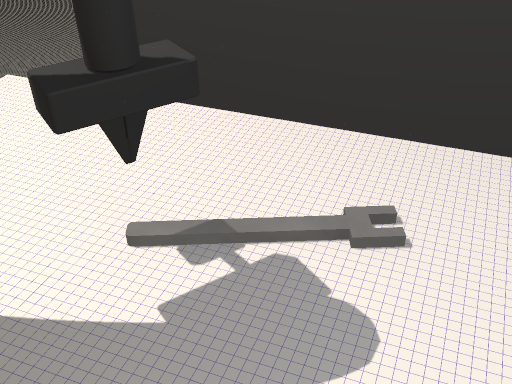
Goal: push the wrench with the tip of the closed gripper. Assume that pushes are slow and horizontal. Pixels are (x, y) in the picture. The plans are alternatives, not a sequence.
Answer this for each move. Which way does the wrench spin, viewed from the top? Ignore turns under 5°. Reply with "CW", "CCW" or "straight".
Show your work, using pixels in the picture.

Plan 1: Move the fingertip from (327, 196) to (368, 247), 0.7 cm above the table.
Center of mass: (276, 229)
Looking along the push, its line passes 7.9 cm left of the center of mass.
Pushing on the left turns it clockwise.
Answer: CW

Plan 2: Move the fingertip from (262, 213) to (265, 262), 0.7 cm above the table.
Center of mass: (276, 229)
Looking along the push, its line passes 1.4 cm right of the center of mass.
Pushing on the right turns it counterclockwise.
Answer: CCW

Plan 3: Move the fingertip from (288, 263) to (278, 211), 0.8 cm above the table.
Center of mass: (276, 229)
Looking along the push, its line passes 0.5 cm right of the center of mass.
Pushing on the right turns it counterclockwise.
Answer: CCW

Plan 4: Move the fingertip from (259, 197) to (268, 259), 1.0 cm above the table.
Center of mass: (276, 229)
Looking along the push, its line passes 1.3 cm right of the center of mass.
Pushing on the right turns it counterclockwise.
Answer: CCW

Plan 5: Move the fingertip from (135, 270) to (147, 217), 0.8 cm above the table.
Center of mass: (276, 229)
Looking along the push, its line passes 14.4 cm left of the center of mass.
Pushing on the left turns it clockwise.
Answer: CW
